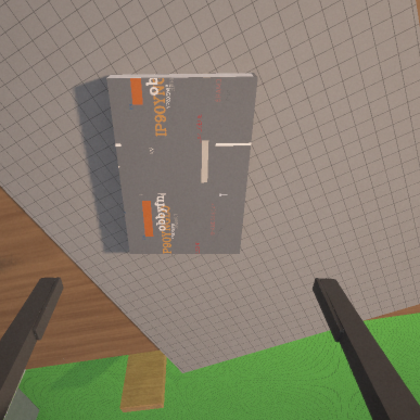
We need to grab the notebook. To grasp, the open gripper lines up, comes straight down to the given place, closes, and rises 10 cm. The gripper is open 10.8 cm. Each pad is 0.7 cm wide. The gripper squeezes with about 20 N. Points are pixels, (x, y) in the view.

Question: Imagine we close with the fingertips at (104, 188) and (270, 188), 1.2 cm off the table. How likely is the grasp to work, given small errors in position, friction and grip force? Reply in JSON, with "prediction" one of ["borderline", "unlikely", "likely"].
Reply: {"prediction": "borderline"}
